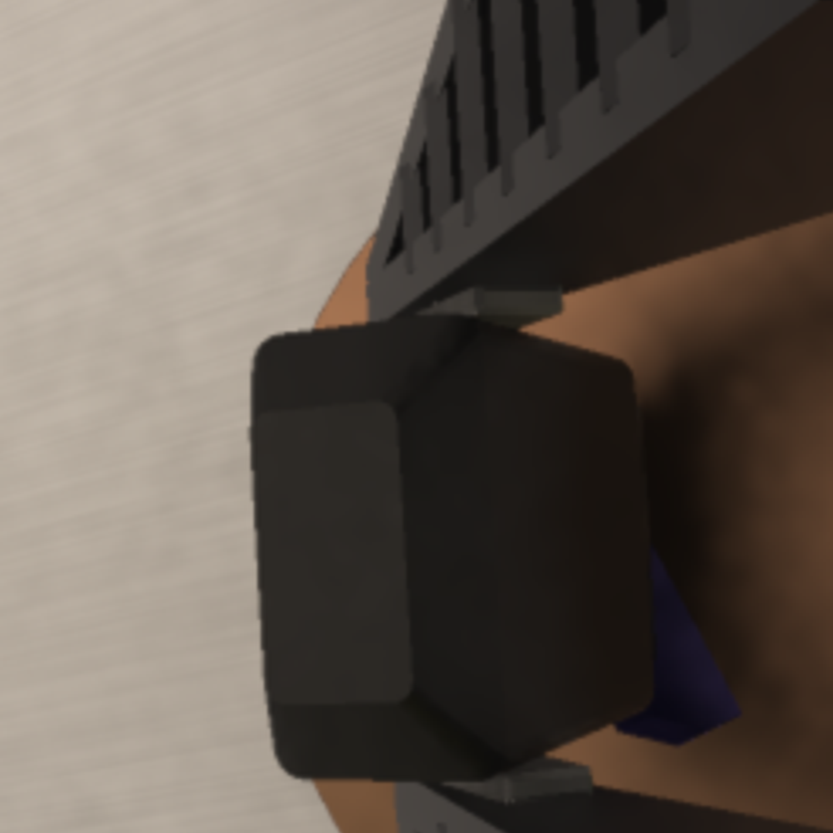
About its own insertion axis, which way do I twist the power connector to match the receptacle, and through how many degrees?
Counterclockwise, through 25 degrees.
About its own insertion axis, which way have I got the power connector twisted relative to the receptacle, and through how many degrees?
Clockwise, through 25 degrees.
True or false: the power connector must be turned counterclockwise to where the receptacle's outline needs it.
True
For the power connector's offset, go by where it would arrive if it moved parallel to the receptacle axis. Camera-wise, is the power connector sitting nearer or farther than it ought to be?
farther
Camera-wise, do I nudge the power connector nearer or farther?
nearer
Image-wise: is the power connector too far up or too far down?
Too far up
